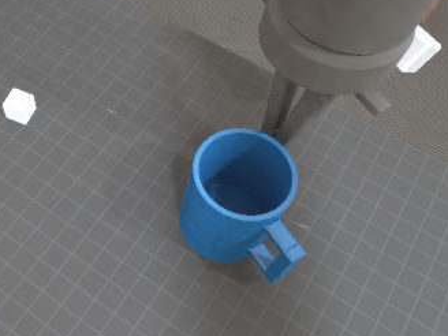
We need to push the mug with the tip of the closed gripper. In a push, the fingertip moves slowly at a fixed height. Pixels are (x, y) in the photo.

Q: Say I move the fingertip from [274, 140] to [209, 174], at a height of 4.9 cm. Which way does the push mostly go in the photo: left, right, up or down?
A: left

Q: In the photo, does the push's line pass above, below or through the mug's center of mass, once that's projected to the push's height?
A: Above it

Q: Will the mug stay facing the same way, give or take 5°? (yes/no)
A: no
